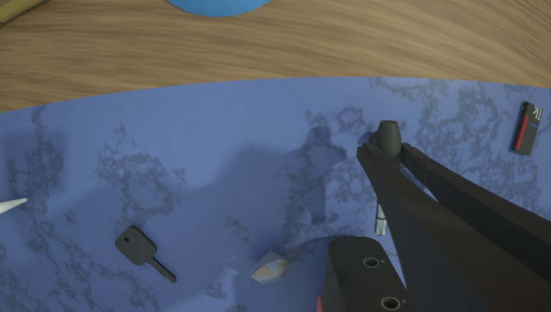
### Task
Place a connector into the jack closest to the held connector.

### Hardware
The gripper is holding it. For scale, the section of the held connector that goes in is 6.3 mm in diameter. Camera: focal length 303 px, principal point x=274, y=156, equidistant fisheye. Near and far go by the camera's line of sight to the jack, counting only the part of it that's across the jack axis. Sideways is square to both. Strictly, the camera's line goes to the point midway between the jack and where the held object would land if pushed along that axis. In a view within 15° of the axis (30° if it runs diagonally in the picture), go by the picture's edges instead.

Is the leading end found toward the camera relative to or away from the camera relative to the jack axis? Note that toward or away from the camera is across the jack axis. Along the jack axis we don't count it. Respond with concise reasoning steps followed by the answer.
Leading end at x=380, y=233, jack at x=371, y=262
Gap along the axis ≈ 19.1 mm
Pushed straight in, it lands at x=374, y=265
Its miss has a component of 2.7 px toward the camera
Scale that way ≈ 1.15 px/mm
Offset = 2.7 / 1.15 = 2.3 mm
=> toward
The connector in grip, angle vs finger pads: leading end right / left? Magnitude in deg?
right, 3°
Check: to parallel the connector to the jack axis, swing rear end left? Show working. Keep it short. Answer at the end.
Leading end at x=380, y=233
50 mm back along its center line: x=388, y=128
If it were straight, that would be at x=394, y=128
The difference has a component of 5.3 px left
At about 2.36 px/mm, that's 5.3 / 2.36 = 2.2 mm
Its rear end leans asin(2.2 / 50) = 3° that way, so its leading end points right
=> no
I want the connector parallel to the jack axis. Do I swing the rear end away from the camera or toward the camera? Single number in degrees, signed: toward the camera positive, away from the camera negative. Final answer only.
-1
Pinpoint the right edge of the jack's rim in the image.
x=377, y=263
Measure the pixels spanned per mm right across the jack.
1.9
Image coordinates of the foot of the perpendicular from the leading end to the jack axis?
x=377, y=230
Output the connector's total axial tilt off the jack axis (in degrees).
3°
